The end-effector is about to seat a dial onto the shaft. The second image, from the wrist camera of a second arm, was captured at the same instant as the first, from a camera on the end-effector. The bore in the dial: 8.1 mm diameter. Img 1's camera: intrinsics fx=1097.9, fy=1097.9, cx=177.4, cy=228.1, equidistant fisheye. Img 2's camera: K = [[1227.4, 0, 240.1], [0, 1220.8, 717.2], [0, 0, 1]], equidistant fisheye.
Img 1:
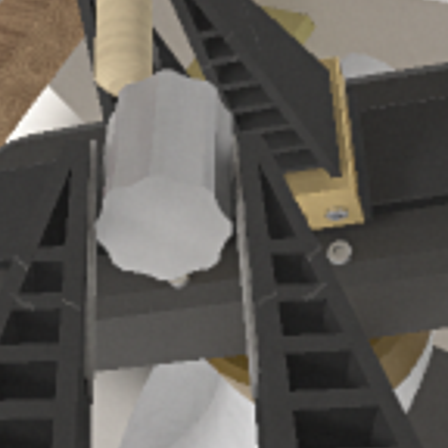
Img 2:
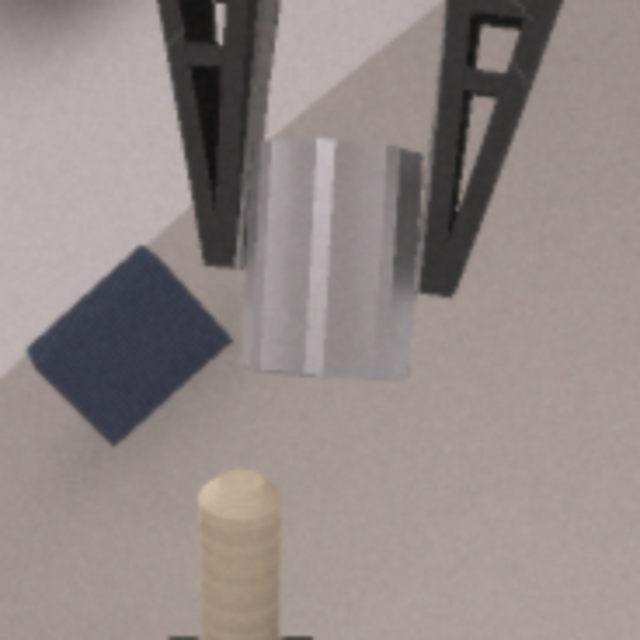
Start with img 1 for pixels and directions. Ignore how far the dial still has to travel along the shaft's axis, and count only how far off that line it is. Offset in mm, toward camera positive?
6.3 mm
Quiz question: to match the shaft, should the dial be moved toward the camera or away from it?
Away from it
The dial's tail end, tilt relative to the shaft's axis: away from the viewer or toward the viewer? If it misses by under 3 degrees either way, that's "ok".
Toward
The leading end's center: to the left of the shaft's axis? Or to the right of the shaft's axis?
Right
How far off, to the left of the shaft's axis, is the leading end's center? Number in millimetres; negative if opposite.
-6.0
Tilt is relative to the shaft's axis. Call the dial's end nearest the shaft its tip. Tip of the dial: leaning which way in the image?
Right
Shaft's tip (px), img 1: (123, 87)
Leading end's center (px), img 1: (170, 120)
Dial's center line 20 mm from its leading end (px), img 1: (162, 226)
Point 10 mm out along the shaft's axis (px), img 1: (123, 152)
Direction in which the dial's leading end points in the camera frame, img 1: [0.04, -0.66, 0.75]
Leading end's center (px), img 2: (324, 372)
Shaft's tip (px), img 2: (240, 481)
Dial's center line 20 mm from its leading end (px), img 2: (336, 155)
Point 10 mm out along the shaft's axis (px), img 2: (240, 385)
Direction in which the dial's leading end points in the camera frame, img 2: [-0.05, 0.94, 0.35]
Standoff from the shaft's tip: 9.2 mm
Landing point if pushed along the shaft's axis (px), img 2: (321, 458)
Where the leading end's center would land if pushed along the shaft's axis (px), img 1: (169, 60)
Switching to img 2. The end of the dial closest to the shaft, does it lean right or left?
It leans left.
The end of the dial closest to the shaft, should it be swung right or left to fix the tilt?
It should be swung right.
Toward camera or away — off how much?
4.5 mm away from the camera.
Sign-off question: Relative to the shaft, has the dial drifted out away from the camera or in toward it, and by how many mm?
Out away from the camera, 4.5 mm
